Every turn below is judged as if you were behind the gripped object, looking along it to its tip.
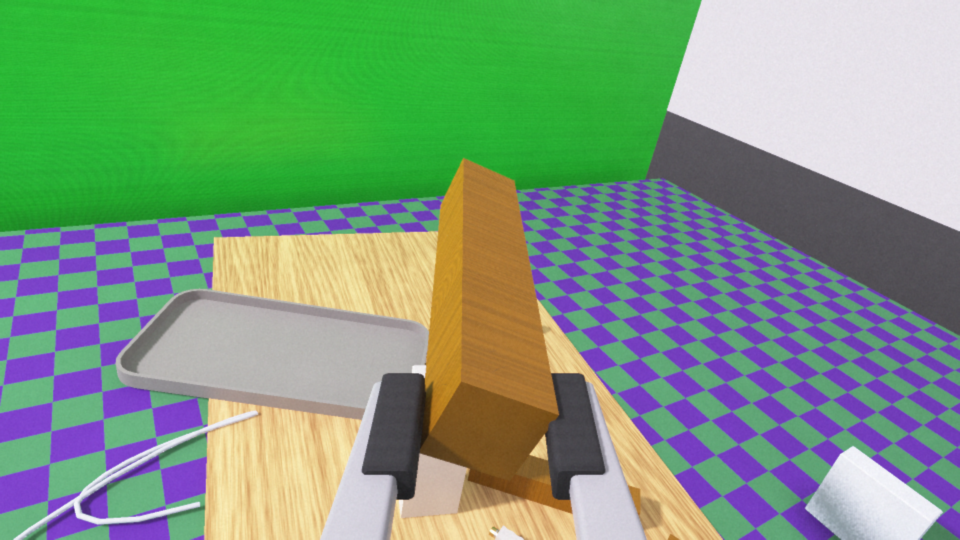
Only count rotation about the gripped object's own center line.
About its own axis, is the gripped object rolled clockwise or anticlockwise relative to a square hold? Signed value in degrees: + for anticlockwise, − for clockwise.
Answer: -26
